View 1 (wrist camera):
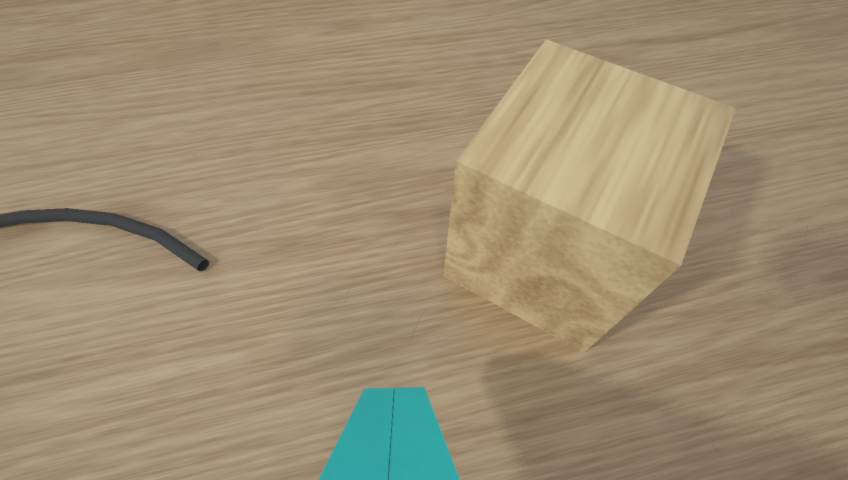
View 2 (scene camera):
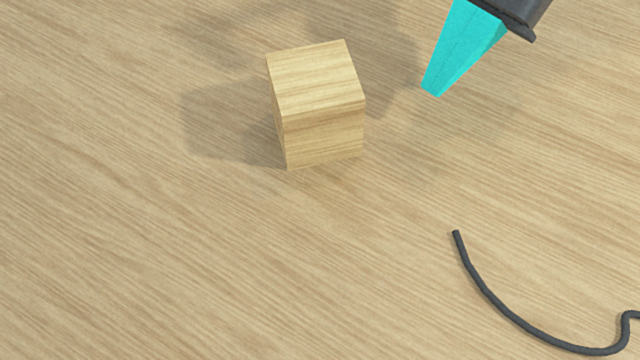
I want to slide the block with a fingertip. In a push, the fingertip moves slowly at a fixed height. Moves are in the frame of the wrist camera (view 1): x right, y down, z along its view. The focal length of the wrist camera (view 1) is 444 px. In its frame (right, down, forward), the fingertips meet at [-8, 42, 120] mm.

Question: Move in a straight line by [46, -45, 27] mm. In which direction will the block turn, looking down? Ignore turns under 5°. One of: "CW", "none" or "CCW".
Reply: none
